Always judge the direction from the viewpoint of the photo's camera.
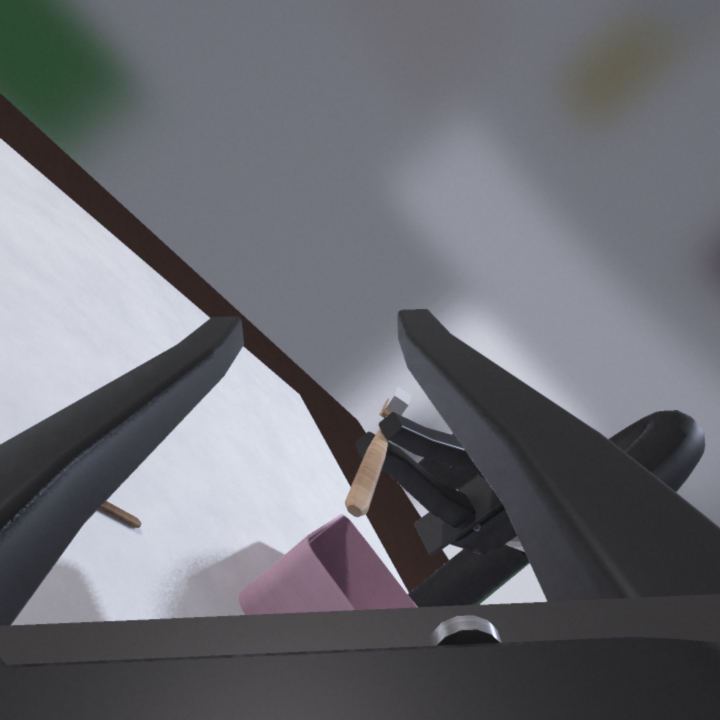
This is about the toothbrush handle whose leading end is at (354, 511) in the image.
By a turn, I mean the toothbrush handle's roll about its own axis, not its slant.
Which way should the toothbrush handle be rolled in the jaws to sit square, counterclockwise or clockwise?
clockwise
